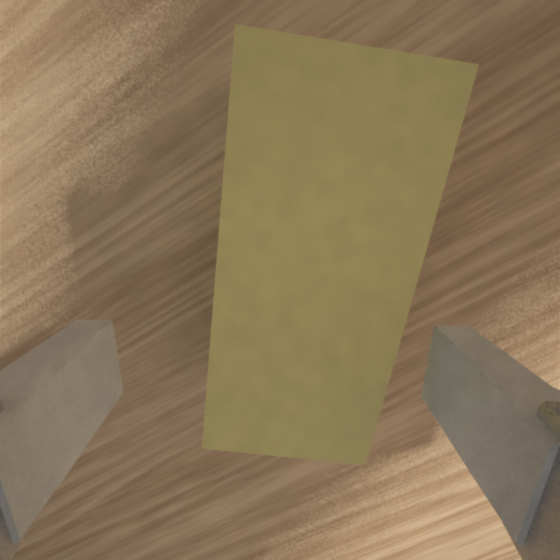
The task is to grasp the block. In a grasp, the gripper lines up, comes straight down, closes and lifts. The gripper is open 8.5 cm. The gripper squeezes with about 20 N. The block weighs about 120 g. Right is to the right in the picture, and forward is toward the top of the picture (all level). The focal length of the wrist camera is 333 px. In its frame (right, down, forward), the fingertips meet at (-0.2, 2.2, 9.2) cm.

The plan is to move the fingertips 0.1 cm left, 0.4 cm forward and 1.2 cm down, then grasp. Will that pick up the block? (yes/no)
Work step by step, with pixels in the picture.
Open fingertips: (129, 324) and (407, 328)
Their height above the table: 1.0 cm
Way in: clear.
The fingers overlap it by 2.1 cm from their tips.
Width at the pads: 4.9 cm
Once gripped, the pads press on it about 10° from head-on.
Weight: about 120 g
Center of mass: (308, 272), 1.9 cm horizontally from the middle of where it's gripped
The pads can hold that.
Answer: yes

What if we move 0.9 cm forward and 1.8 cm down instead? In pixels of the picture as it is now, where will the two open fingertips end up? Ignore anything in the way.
(139, 303) and (407, 307)
